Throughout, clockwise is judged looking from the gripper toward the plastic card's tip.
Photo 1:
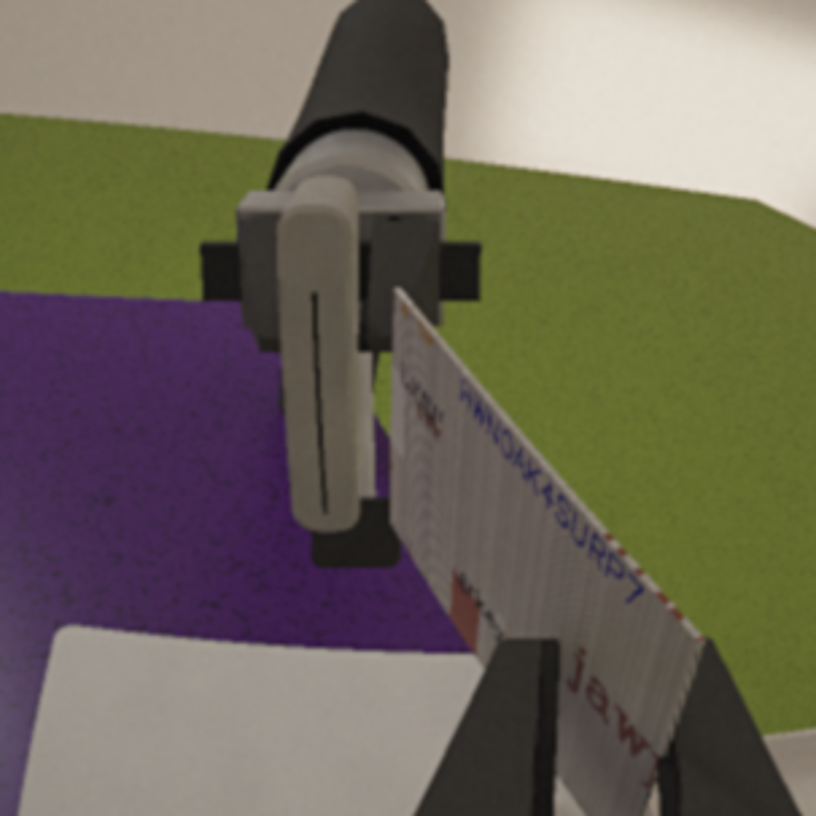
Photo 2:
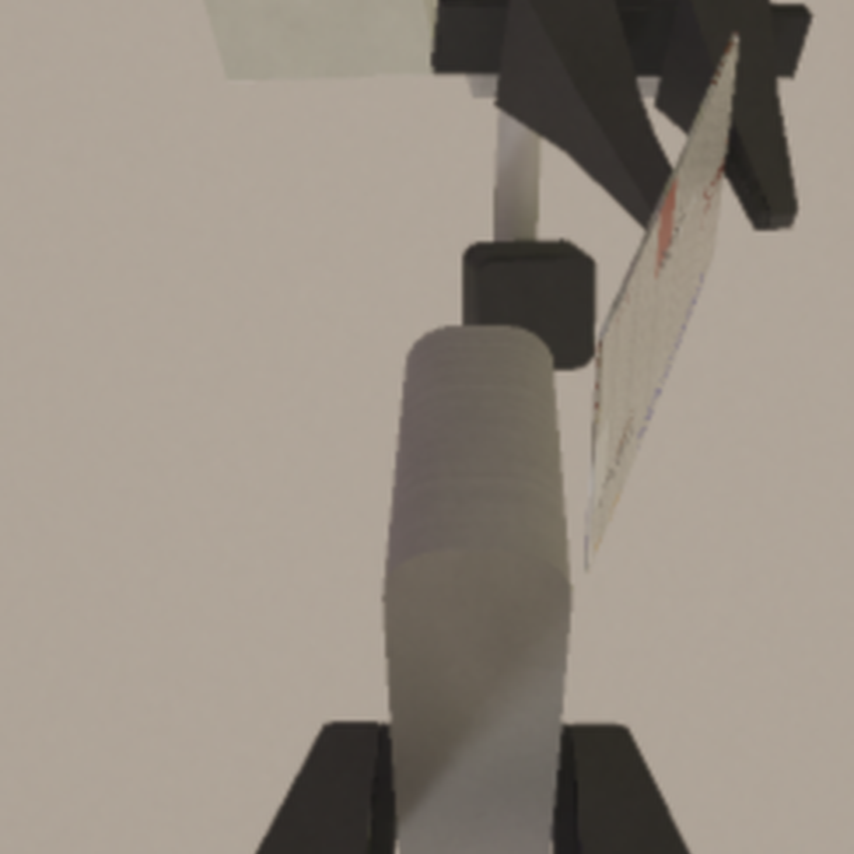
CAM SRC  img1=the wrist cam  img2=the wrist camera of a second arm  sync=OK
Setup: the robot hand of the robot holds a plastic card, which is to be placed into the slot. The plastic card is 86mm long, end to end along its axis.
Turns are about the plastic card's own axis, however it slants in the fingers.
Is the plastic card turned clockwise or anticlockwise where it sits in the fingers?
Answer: clockwise

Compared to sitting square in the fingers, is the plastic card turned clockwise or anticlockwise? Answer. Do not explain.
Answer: clockwise
